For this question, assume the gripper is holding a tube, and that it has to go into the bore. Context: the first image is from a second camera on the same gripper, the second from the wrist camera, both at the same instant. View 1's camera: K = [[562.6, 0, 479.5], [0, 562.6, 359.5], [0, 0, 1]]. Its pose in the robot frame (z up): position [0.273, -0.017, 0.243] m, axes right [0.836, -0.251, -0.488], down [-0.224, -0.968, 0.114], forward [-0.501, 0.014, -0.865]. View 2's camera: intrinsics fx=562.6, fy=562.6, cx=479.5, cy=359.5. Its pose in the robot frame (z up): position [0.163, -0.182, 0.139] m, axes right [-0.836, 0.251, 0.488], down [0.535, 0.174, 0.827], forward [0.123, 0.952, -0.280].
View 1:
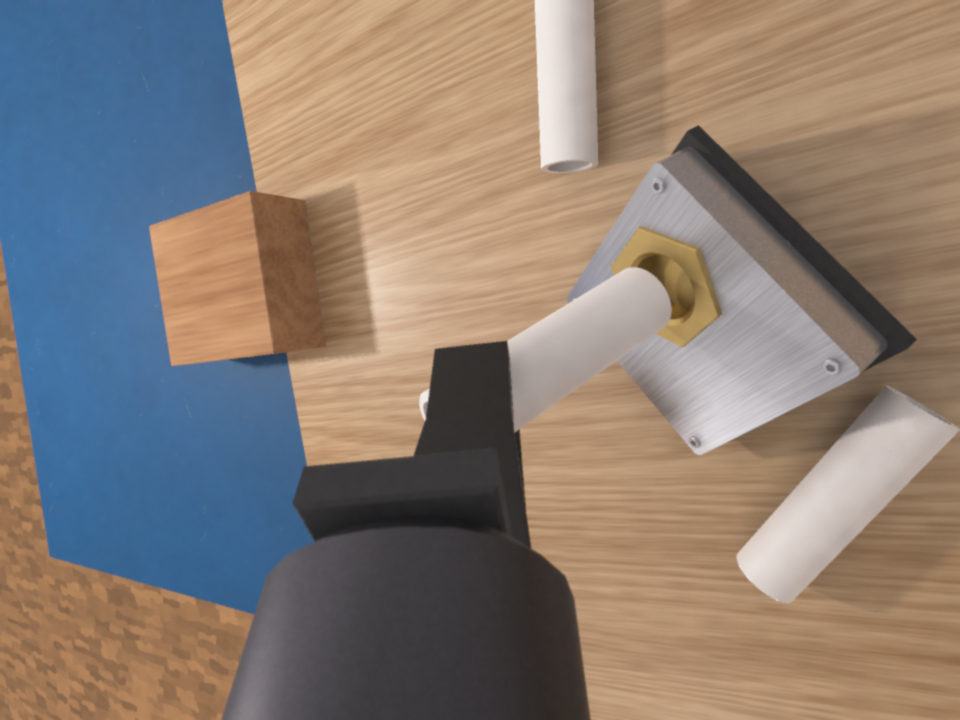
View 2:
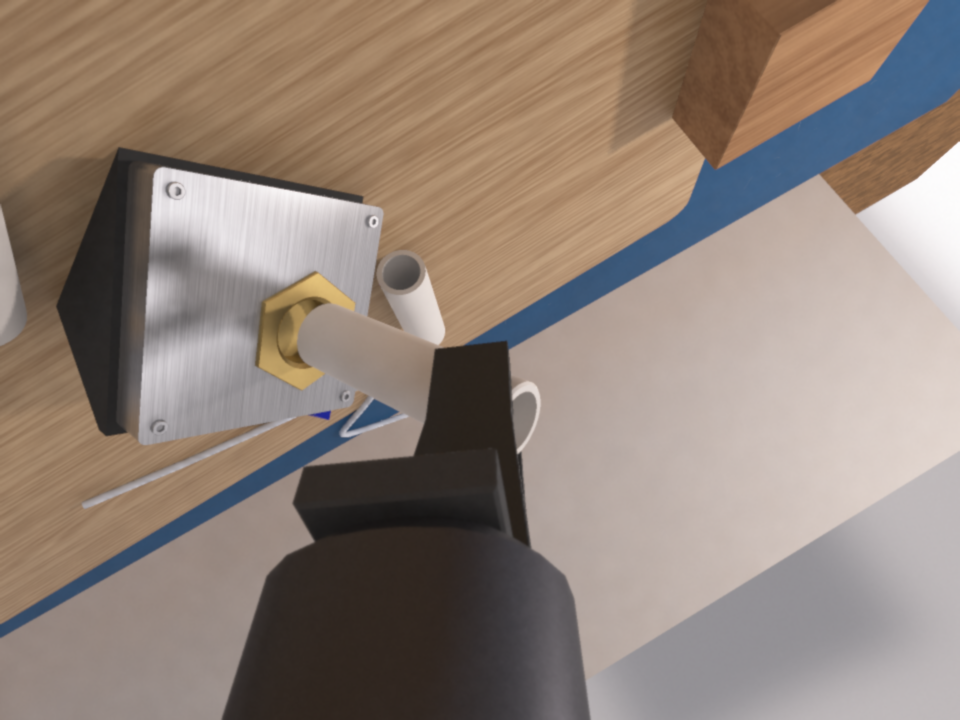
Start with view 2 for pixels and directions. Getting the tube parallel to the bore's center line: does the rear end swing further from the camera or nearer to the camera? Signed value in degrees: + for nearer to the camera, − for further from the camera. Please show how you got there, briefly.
If it were straight, the tube would be seen about 42° from end-on
It's seen about 42° from end-on
Its rear end leans 42 - 42 = 0°
=> 0
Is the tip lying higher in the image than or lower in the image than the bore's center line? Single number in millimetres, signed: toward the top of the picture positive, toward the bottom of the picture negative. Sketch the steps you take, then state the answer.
Tip at x=325, y=335, bore at x=310, y=333
Gap along the axis ≈ 7.6 mm
Pushed straight in, it lands at x=312, y=329
Its miss has a component of 4.1 px toward the top of the picture
Scale that way ≈ 2.78 px/mm
Offset = 4.1 / 2.78 = 1.5 mm
=> 1.5
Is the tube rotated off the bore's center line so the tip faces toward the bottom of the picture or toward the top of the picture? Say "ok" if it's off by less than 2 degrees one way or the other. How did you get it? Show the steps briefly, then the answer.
Tip at x=325, y=335
50 mm back along its center line: x=428, y=382
If it were straight, that would be at x=428, y=382
The difference has a component of 0.0 px toward the bottom of the picture
At about 3.29 px/mm, that's 0.0 / 3.29 = 0.0 mm
Its rear end leans asin(0.0 / 50) = 0° that way
=> ok
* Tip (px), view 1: x=642, y=299
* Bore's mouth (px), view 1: x=660, y=289
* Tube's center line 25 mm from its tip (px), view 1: x=590, y=333
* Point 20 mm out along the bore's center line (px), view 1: x=620, y=316
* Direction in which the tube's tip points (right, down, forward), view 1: [0.78, -0.48, 0.41]
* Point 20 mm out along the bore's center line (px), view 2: x=346, y=349
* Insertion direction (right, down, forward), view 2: [-0.78, -0.31, 0.55]
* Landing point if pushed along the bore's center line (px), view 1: x=656, y=290
